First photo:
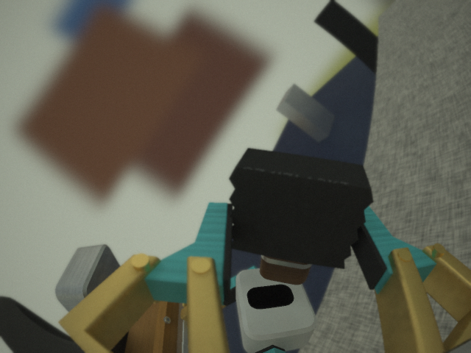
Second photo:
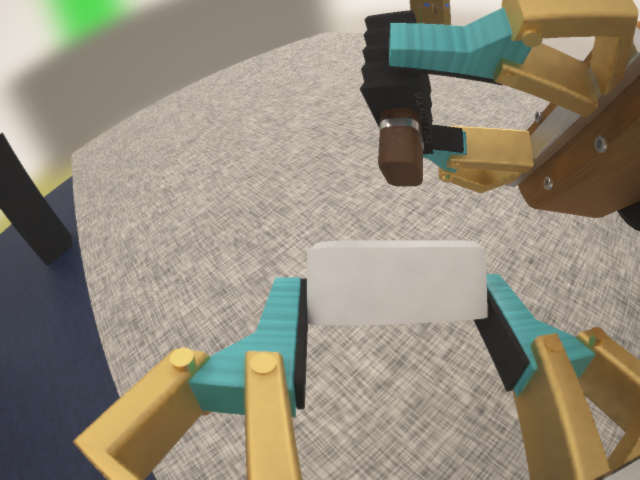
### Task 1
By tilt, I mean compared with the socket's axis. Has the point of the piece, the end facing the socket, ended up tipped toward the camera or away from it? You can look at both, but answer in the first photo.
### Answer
Away from it
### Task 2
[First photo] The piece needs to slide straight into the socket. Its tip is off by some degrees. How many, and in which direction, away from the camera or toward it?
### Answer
6 degrees, away from the camera.
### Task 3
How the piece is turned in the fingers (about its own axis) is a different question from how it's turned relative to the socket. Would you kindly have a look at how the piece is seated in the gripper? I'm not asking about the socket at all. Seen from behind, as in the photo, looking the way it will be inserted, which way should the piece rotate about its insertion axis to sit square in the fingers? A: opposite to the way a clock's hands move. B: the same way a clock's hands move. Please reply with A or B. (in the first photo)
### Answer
A
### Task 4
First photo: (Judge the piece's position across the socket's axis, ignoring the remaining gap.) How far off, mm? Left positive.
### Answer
-3.8 mm
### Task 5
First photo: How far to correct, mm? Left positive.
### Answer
3.8 mm
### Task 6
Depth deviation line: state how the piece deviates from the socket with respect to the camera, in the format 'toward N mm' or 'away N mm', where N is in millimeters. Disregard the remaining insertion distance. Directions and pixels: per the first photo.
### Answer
toward 3.6 mm
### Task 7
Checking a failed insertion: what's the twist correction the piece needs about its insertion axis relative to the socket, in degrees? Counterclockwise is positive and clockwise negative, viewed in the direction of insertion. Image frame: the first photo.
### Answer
23°
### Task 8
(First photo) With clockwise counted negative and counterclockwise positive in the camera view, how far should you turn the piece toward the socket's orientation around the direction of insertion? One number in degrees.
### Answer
+23°
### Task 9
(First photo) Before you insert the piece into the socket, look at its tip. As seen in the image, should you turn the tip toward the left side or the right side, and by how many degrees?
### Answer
The right side, 2 degrees
